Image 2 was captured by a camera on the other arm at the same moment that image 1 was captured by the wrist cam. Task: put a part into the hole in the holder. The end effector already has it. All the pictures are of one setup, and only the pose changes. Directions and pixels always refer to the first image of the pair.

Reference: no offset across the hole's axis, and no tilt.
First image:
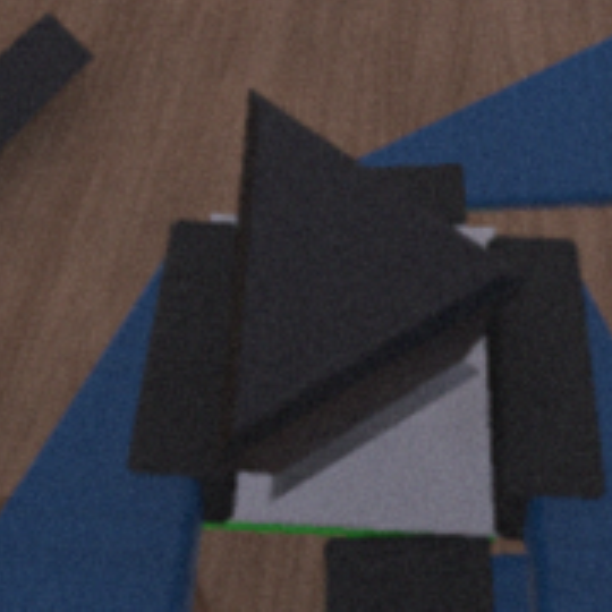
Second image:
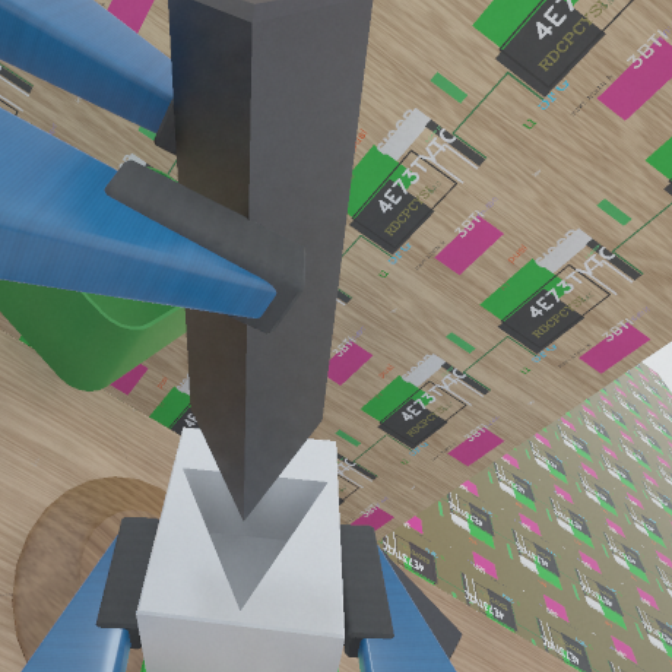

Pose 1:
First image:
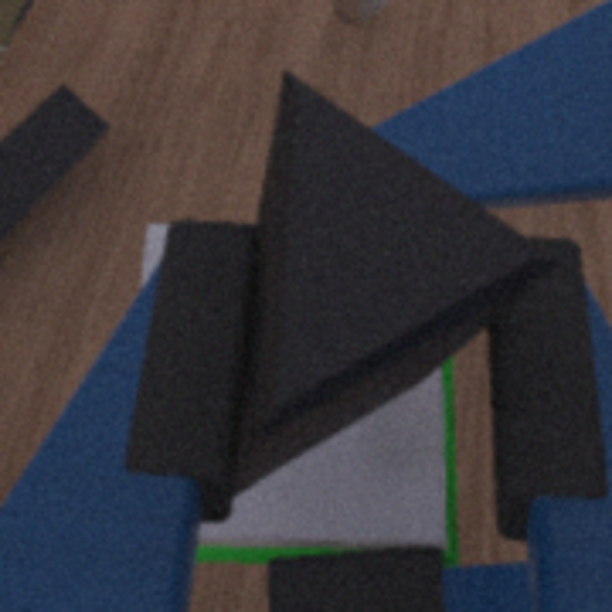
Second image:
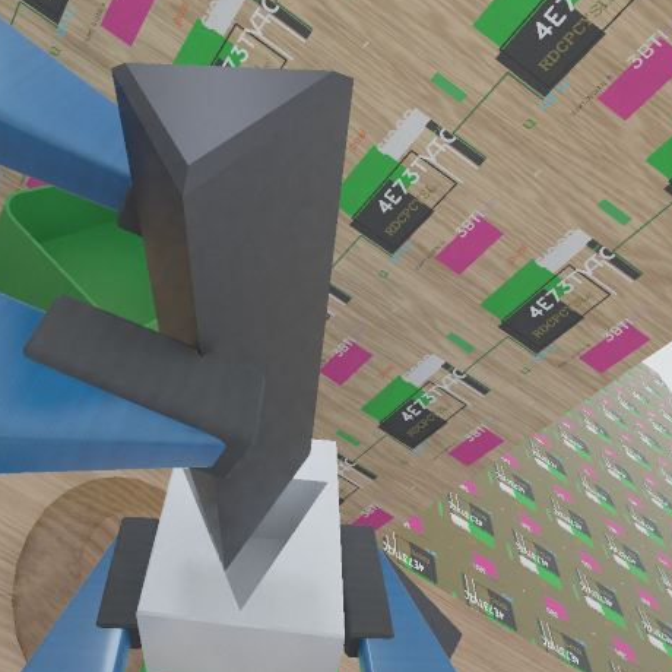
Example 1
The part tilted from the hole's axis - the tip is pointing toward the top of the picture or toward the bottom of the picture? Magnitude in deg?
1° up
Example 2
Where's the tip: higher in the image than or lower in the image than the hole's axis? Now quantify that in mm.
2 mm lower
